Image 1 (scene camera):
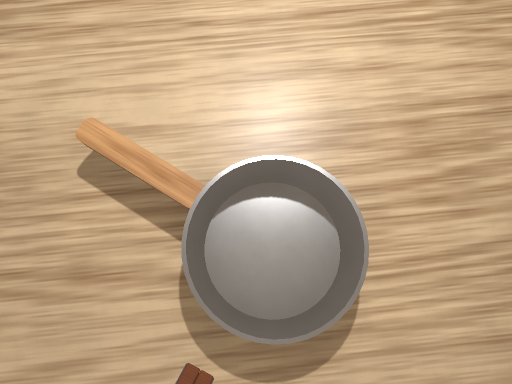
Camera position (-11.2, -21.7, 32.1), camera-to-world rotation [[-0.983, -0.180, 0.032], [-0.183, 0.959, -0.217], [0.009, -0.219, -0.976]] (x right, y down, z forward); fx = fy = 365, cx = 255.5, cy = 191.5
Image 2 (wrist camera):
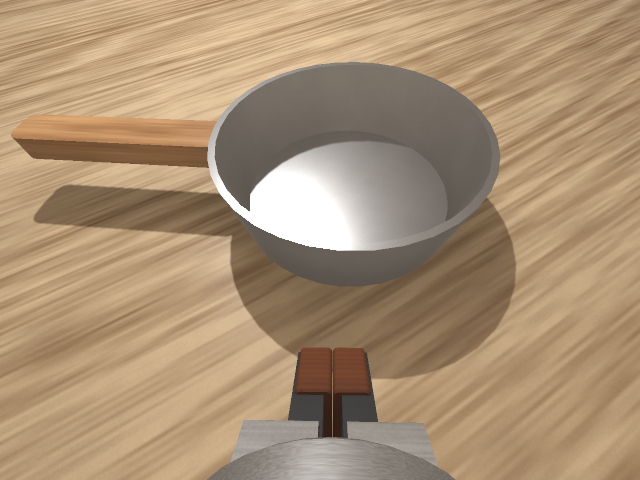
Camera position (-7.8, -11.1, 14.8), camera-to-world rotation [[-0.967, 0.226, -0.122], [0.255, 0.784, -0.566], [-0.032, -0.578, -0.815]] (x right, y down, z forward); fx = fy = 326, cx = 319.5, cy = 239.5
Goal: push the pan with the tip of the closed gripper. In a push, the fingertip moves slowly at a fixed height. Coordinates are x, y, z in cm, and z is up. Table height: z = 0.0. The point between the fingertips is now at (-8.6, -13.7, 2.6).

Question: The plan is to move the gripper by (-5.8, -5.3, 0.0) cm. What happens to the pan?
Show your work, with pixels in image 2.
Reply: The push goes from (332, 379) to (421, 228).
In image 2, it goes mostly up.
The center of mass is at (333, 175). Projected to the push's height, it's at (333, 162).
The push's line passes right of the center of mass.
Pushing up, right of the center of mass, turns it counterclockwise.
Answer: It slides, and turns counterclockwise by about 20° (seen from above).

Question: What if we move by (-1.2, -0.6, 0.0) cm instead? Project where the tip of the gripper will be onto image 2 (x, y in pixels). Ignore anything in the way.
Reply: (360, 354)

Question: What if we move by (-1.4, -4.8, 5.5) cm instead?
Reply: (332, 161)

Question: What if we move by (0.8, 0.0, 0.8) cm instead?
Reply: (309, 380)

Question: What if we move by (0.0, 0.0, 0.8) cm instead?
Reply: (332, 373)

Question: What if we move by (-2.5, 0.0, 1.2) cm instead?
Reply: (406, 349)
